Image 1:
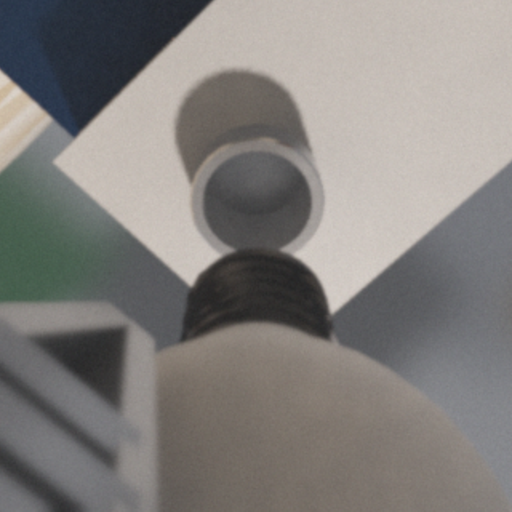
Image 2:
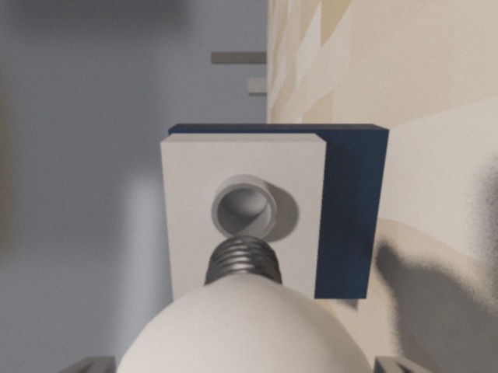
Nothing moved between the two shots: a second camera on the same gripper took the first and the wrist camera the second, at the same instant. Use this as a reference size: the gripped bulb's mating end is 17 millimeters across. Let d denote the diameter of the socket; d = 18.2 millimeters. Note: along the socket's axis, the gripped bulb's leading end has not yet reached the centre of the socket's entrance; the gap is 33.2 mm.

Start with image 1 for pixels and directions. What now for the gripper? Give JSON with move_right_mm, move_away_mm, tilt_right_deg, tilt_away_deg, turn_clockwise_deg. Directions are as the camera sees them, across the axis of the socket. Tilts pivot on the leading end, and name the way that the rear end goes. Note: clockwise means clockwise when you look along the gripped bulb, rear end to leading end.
{"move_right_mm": 0.4, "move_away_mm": -0.3, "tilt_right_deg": 1, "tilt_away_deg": 0, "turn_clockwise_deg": 0}
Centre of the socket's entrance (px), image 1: (257, 203)
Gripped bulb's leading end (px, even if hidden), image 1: (258, 309)
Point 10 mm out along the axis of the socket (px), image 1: (258, 227)
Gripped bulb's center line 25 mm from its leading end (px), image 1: (257, 469)
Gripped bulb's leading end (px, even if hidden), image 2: (243, 265)
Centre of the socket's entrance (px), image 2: (243, 213)
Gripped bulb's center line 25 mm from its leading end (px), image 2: (244, 345)
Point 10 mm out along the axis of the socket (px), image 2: (243, 226)
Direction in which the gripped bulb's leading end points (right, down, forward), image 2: [-0.01, -0.30, 0.95]
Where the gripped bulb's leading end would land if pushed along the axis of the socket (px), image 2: (243, 212)
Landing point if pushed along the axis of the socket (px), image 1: (255, 205)
